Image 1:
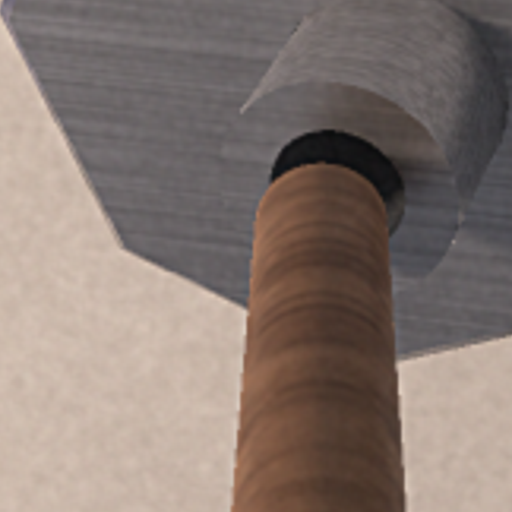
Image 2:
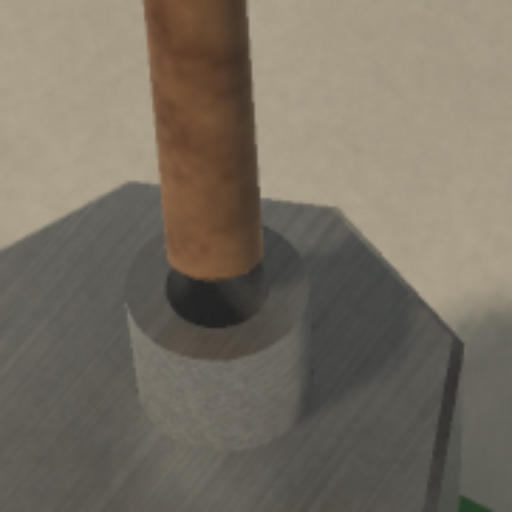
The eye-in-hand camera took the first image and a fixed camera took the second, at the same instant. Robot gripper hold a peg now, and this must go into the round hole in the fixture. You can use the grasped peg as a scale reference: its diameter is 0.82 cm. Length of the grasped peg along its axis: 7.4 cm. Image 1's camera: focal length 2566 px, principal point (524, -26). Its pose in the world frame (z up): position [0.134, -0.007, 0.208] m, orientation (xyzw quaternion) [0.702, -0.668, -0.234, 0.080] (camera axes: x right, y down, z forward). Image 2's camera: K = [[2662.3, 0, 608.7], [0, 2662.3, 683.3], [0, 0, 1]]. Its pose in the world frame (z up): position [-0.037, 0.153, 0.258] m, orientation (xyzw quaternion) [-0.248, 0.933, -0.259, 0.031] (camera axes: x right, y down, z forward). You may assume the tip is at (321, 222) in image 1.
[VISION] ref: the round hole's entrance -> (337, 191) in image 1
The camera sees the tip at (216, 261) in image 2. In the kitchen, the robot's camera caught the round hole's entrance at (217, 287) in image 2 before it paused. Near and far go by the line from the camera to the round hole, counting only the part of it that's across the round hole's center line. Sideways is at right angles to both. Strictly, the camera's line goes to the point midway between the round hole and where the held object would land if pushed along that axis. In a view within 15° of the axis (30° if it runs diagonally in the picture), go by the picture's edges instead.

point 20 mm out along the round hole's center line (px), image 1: (236, 368)
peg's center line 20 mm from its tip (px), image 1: (320, 344)
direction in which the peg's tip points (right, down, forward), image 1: [-0.07, -0.24, 0.97]
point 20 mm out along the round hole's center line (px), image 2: (202, 130)
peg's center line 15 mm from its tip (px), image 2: (203, 101)
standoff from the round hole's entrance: 3.6 mm
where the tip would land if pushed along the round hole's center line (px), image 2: (218, 287)
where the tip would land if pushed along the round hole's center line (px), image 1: (337, 193)
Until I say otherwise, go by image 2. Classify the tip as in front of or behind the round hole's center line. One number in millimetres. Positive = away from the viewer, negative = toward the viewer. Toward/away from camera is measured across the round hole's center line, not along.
-0.1
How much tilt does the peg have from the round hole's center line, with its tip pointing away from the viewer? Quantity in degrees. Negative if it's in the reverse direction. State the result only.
-20.7
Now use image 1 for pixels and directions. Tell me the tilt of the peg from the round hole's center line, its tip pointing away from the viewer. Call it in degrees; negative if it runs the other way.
18.5
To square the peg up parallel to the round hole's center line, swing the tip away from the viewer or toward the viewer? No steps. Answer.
toward
